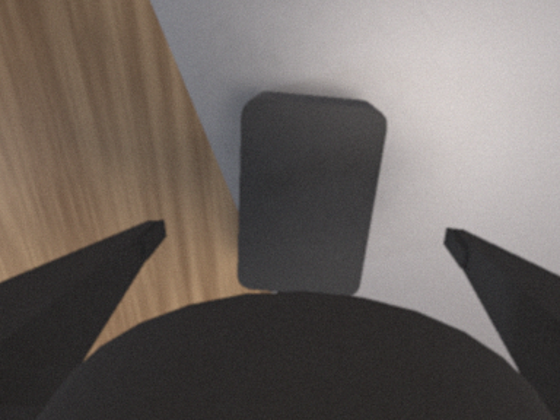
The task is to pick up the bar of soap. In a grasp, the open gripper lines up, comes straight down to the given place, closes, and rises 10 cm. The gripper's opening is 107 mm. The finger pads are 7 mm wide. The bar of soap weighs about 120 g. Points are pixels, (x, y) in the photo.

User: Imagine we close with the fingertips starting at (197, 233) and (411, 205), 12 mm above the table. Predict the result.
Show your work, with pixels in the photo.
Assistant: Way in: clear.
The fingers overlap it by 15 mm from their tips.
Width at the pads: 61 mm
Once gripped, the pads press on it about 15° from head-on.
Weight: about 120 g
Center of mass: (306, 196), 13 mm horizontally from the middle of where it's gripped
The pads can hold that.
Answer: It's held firmly, and lifts cleanly.
